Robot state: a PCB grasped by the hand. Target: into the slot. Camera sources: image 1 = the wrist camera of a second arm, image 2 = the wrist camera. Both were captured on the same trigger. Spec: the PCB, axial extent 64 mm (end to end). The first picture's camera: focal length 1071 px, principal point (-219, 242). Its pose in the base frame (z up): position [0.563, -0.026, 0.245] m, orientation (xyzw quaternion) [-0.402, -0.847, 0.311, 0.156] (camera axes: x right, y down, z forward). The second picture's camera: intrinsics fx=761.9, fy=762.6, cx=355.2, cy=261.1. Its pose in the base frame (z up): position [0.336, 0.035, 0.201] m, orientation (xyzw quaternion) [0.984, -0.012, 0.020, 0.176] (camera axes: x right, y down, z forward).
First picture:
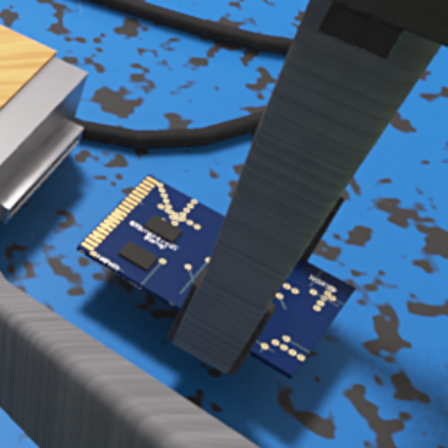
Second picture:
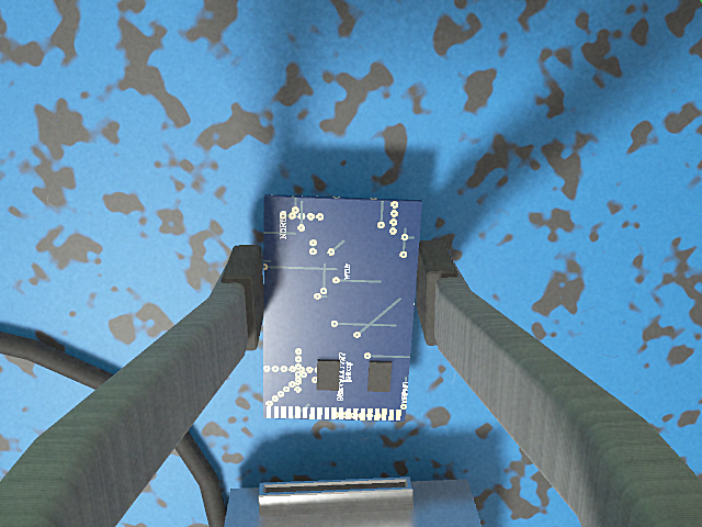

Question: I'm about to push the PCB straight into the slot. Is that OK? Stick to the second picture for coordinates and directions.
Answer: Not yet. Swing the PCB's tail end 4 deg to the left, pivoting on its leading end. Then slide it straight in.
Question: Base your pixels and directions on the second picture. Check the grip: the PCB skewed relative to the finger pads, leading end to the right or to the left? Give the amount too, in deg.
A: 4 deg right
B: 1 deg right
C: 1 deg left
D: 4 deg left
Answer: D
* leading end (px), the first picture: (113, 210)
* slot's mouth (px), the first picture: (46, 174)
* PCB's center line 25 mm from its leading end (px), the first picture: (191, 255)
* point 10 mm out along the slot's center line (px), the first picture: (76, 190)
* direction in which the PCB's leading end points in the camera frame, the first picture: [-0.74, -0.52, 0.44]
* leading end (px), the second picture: (334, 418)
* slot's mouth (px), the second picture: (335, 485)
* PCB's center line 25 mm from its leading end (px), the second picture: (337, 338)
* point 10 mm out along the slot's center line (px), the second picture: (334, 456)
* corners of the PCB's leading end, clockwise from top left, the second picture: (264, 415), (404, 418), (404, 422), (263, 418)
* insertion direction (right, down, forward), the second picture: [0.02, 0.94, 0.35]
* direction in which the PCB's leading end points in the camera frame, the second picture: [-0.05, 0.94, 0.35]
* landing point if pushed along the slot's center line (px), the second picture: (336, 485)
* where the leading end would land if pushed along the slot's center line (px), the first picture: (45, 175)
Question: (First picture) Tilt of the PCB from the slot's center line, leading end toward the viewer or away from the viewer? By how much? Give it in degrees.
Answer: away, 3 deg
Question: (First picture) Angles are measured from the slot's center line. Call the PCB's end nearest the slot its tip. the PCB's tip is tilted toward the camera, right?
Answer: no
